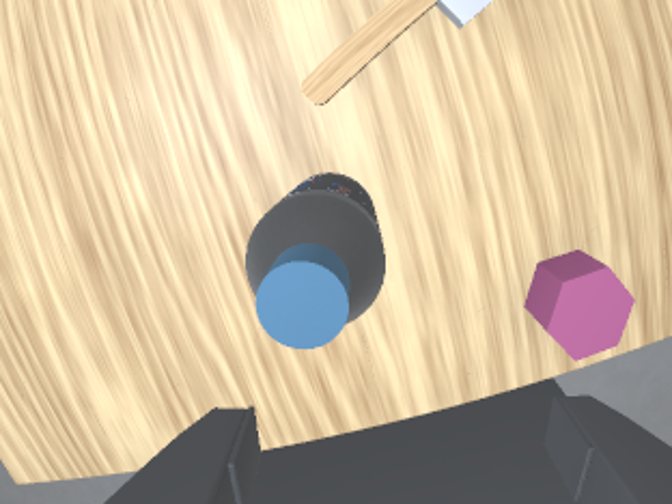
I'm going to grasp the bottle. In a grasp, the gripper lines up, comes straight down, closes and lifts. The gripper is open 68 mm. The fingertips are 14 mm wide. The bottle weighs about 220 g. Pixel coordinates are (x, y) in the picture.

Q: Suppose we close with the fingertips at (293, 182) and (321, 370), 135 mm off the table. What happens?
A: It's held firmly, and lifts cleanly.
